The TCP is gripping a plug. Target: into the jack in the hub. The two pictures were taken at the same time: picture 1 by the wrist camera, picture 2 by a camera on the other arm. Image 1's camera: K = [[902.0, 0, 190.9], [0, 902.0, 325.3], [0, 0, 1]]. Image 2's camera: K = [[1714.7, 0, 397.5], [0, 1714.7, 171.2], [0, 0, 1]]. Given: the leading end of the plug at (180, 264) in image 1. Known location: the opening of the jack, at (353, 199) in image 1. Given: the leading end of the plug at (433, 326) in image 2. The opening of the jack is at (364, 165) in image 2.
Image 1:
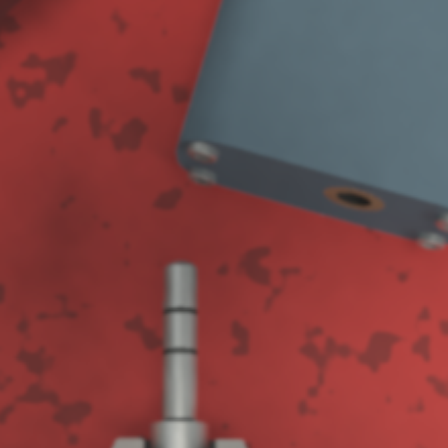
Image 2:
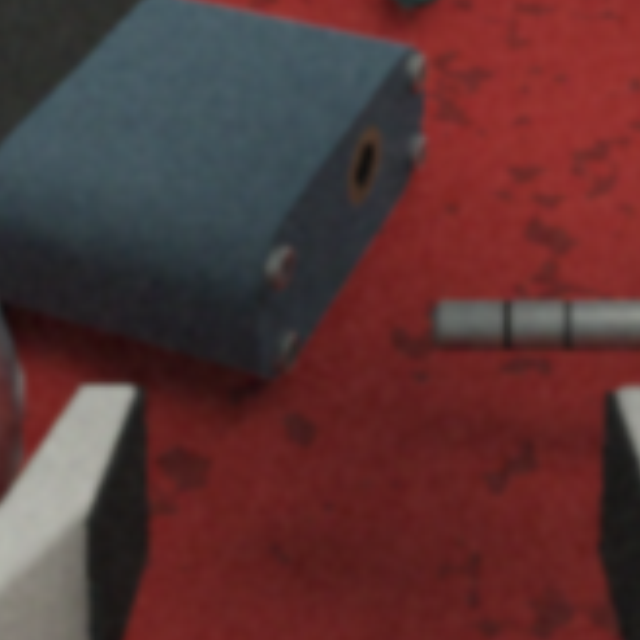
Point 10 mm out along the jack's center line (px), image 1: (340, 248)
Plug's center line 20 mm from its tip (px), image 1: (180, 369)
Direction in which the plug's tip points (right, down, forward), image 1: [0.00, -0.97, 0.23]
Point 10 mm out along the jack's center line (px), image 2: (430, 181)
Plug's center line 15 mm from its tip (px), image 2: (552, 326)
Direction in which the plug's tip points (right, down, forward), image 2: [-0.99, 0.02, 0.14]
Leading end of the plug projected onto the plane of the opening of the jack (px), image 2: (281, 285)
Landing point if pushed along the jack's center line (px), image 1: (212, 159)
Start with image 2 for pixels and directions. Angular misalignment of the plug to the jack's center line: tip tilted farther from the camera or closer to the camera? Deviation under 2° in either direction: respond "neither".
Closer
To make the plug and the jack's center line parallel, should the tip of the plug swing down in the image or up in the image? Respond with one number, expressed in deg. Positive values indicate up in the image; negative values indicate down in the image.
+14.6
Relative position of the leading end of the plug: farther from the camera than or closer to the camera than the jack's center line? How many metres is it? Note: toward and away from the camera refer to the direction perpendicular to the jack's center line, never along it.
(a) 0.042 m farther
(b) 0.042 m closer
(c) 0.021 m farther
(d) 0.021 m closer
d
